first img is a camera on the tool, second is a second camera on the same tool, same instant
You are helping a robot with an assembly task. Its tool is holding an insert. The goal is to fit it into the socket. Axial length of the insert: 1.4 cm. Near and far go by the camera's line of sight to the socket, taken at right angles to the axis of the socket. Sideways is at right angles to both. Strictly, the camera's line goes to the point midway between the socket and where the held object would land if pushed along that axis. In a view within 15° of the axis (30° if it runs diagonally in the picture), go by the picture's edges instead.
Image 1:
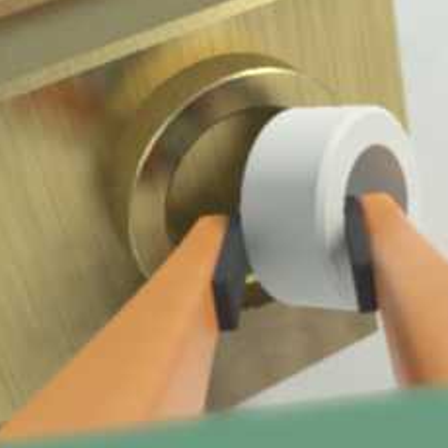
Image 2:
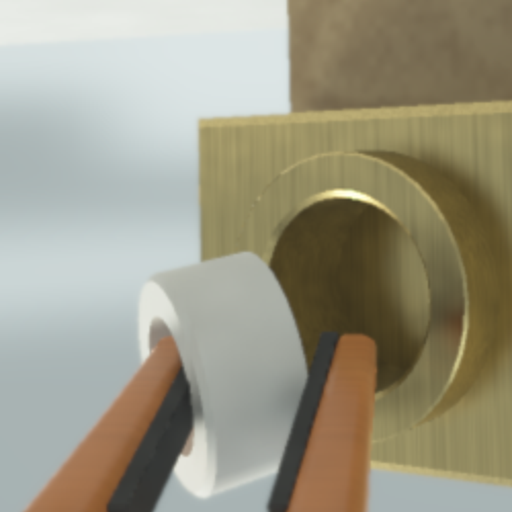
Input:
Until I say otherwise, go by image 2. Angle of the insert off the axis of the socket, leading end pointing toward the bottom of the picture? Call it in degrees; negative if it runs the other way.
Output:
-1
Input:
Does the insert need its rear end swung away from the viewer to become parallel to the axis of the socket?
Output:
no
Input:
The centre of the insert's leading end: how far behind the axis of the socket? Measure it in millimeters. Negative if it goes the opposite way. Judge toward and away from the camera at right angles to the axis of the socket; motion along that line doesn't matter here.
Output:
1.9
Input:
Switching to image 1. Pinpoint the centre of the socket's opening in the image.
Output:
(253, 197)
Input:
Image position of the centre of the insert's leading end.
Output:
(300, 206)
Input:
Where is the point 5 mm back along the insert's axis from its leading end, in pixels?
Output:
(327, 207)
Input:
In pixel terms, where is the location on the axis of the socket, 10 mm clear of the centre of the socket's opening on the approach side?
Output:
(281, 220)
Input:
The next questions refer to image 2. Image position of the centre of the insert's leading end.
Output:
(266, 357)
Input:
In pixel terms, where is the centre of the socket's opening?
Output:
(340, 297)
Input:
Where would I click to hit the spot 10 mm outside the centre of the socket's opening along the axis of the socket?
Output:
(301, 306)
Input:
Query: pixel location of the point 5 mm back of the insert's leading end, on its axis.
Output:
(233, 367)
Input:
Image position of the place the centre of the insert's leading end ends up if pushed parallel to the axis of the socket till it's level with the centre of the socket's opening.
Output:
(339, 336)
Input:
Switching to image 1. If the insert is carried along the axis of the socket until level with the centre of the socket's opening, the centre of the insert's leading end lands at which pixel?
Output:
(249, 166)
